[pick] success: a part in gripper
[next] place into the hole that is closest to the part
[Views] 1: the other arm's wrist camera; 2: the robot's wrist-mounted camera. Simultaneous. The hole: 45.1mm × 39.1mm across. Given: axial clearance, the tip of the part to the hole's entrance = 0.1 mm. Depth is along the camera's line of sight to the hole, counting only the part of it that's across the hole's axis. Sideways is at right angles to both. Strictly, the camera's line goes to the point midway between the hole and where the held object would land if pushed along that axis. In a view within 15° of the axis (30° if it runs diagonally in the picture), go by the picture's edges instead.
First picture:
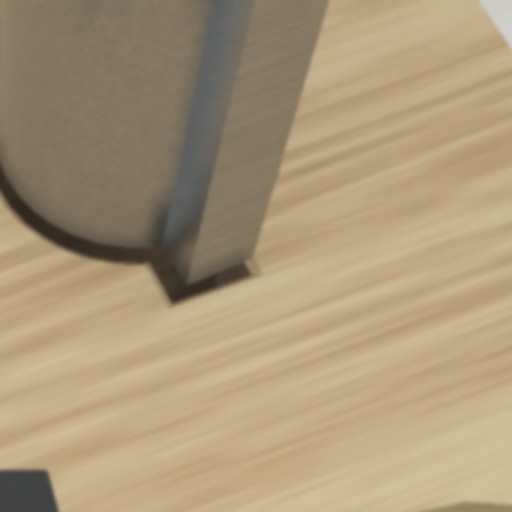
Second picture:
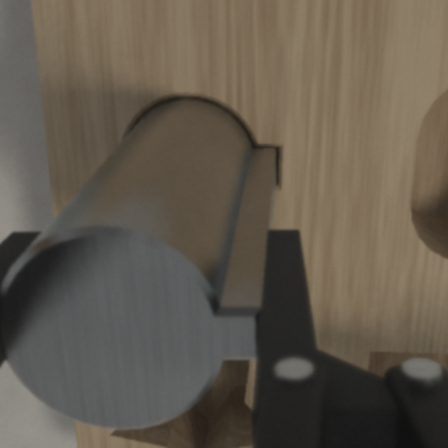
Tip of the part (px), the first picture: x=131, y=135
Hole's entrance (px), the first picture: x=130, y=135
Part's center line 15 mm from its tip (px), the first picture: x=143, y=62
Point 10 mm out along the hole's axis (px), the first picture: x=137, y=88
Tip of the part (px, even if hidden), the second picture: x=190, y=164
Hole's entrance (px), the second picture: x=190, y=165
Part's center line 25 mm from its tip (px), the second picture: x=178, y=191
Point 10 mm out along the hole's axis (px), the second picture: x=185, y=174
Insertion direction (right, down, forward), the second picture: [0.03, -0.40, 0.91]
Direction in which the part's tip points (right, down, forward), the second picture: [0.03, -0.40, 0.91]
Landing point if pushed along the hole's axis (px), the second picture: x=190, y=164
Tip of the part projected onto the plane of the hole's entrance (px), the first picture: x=131, y=136
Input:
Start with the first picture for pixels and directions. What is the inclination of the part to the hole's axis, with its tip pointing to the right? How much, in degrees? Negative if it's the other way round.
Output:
0
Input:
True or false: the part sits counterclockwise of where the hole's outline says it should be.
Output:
True.
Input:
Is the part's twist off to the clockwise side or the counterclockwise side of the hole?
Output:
counterclockwise
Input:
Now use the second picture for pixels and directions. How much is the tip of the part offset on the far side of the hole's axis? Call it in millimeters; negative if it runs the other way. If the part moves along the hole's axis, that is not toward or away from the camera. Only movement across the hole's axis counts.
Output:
0
